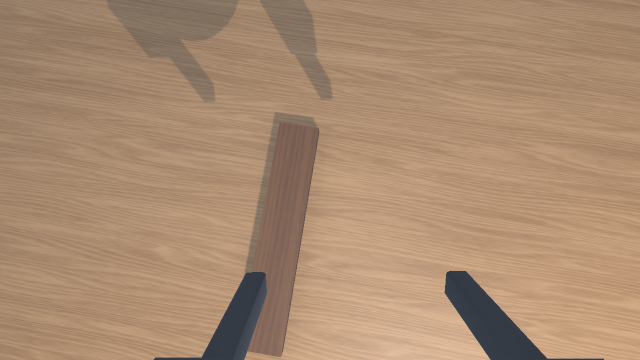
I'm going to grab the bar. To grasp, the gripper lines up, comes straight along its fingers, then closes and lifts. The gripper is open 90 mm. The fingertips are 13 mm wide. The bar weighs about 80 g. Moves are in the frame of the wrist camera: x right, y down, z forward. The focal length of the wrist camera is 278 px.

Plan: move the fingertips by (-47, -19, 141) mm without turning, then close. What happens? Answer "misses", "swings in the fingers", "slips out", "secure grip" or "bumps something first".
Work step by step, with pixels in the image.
Open fingertips: (246, 213) and (335, 212)
Their height above the table: 7 mm
Way in: clear.
The fingers overlap it by 11 mm from their tips.
Width at the pads: 44 mm
Once gripped, the pads press on it about 10° from head-on.
Weight: about 80 g
Center of mass: (281, 232)
The pads can hold that.
Answer: secure grip

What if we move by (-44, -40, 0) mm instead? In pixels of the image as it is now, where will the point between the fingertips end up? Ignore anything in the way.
(268, 203)

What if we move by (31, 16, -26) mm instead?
(438, 343)

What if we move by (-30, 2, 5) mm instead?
(296, 282)

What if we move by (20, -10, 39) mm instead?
(378, 245)
